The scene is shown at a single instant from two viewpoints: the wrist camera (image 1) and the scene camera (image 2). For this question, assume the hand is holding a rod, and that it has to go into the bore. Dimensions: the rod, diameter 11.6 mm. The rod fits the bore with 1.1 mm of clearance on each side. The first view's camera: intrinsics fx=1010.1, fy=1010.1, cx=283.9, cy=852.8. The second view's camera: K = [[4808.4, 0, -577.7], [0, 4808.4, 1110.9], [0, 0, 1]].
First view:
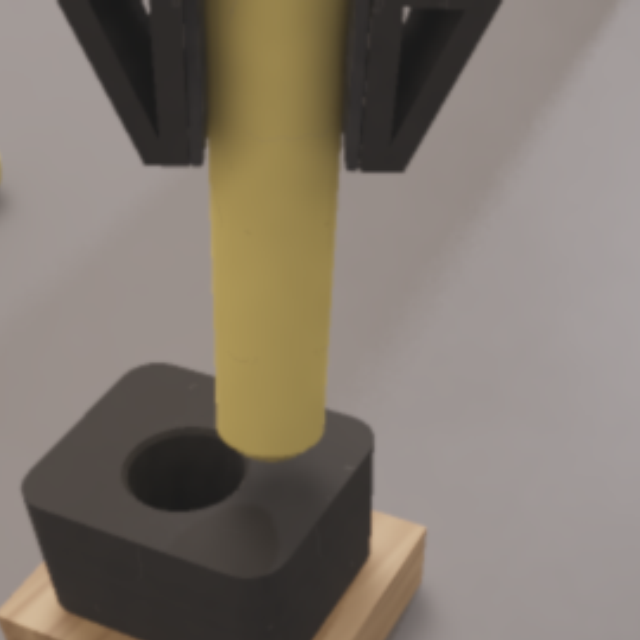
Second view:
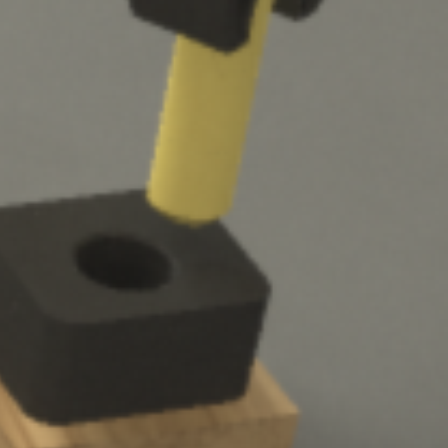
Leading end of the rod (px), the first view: [270, 440]
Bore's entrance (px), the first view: [185, 468]
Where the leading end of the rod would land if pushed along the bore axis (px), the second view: [180, 241]
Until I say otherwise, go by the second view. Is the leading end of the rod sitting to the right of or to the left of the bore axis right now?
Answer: Right
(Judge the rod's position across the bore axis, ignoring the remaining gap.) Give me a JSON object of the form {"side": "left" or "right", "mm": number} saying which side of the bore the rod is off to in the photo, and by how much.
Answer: {"side": "right", "mm": 7}
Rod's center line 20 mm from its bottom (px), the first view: [273, 245]
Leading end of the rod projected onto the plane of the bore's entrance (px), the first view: [273, 476]
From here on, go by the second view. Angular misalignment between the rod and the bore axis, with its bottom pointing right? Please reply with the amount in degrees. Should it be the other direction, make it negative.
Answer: 1
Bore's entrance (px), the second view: [125, 261]
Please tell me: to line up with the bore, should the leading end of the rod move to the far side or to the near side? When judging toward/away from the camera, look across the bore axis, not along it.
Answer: Near side
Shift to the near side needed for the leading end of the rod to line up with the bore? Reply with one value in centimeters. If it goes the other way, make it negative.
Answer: 0.8
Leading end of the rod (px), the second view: [187, 212]
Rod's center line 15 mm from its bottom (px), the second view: [206, 111]
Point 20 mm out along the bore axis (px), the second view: [151, 134]
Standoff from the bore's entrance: 0.5 cm
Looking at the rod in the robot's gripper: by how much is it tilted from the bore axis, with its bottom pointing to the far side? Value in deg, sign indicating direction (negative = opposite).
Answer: -6
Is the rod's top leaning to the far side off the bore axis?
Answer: Yes
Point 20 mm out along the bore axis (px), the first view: [158, 295]
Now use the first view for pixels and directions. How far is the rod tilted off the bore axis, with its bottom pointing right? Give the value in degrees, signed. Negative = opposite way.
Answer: -5
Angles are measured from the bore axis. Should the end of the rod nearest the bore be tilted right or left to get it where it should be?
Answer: right
